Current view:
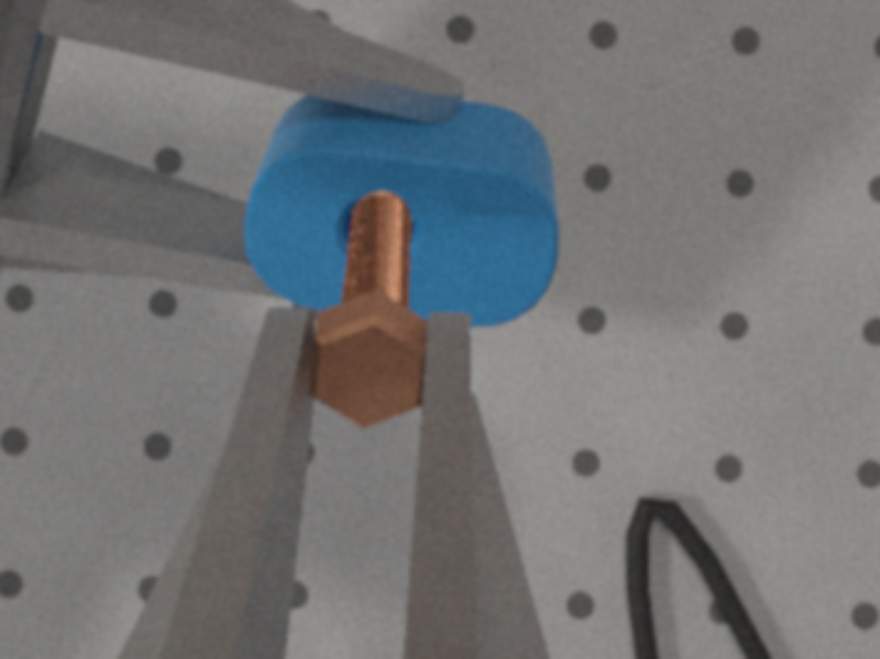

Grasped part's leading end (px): [381, 217]
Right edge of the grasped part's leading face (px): [410, 221]
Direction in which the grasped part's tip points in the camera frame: [-0.02, -0.40, 0.92]
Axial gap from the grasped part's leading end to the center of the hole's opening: 7 mm
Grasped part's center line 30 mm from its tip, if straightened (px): [356, 364]
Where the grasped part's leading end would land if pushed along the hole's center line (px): [386, 191]
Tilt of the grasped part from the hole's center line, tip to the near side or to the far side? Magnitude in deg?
Near side, 1°
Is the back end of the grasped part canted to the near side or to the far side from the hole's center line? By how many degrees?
Far side, 1°
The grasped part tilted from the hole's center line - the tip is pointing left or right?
Left
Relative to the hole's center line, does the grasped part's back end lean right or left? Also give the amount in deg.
Right, 2°
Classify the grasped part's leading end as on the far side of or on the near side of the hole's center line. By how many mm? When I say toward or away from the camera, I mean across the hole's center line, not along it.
Near side, 5 mm
